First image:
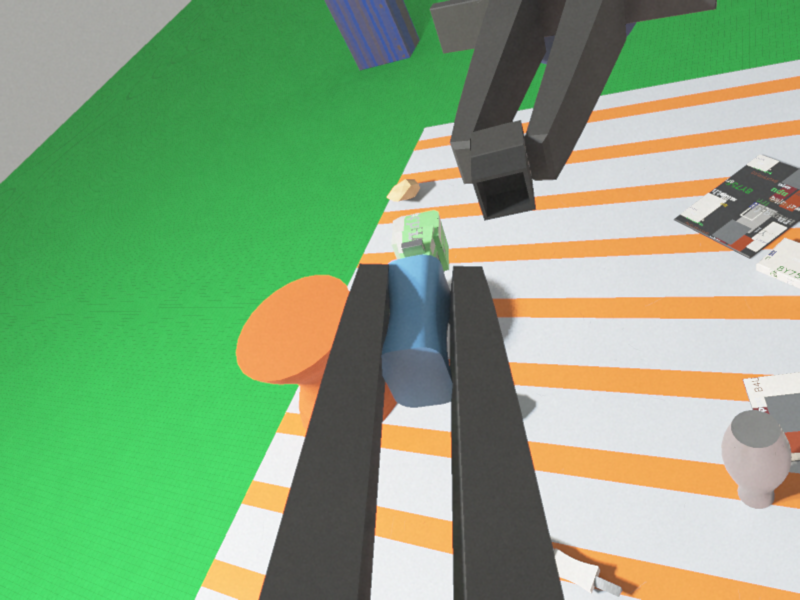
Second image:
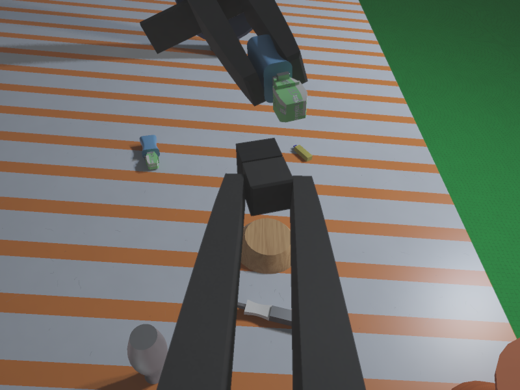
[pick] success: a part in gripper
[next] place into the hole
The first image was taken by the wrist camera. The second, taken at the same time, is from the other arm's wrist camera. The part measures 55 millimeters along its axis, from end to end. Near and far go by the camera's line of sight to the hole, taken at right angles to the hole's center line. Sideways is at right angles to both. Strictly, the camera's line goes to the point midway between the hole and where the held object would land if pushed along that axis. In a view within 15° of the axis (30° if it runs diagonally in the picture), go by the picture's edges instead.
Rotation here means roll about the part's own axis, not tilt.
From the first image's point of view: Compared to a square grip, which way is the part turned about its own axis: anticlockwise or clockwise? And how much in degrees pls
anticlockwise, 16°
